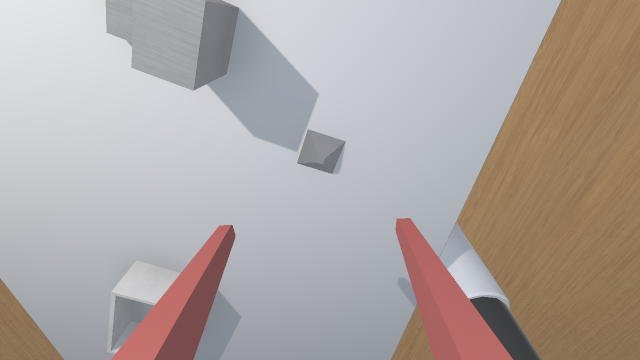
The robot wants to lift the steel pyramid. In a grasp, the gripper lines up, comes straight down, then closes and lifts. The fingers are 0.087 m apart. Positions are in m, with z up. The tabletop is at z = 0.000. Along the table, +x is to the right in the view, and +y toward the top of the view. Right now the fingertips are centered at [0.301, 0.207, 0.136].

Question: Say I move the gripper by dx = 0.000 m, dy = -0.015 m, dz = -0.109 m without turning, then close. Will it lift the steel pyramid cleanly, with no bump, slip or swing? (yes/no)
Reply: no
